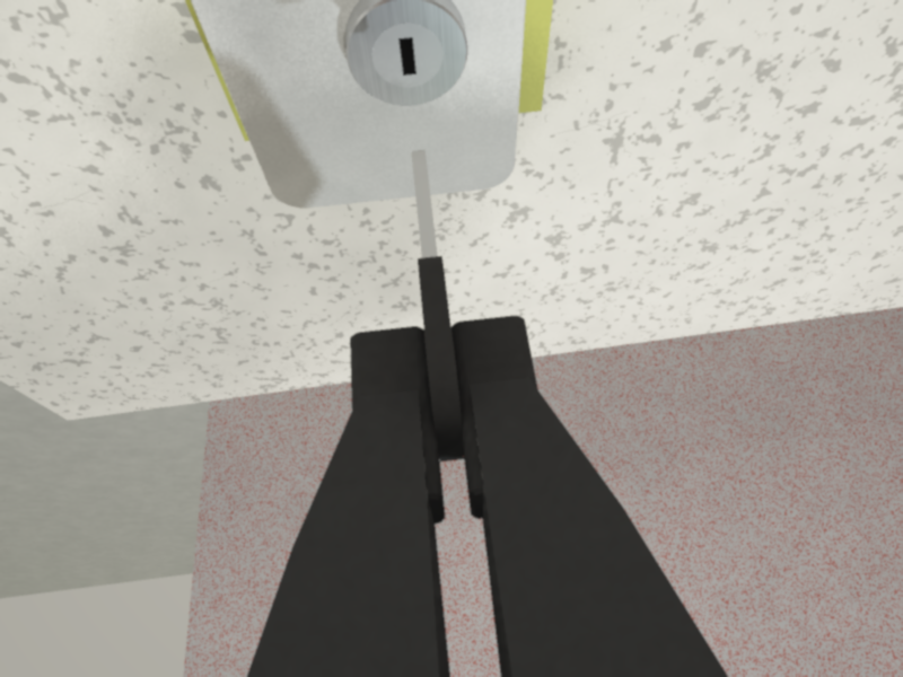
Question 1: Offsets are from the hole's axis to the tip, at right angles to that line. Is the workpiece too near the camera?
No
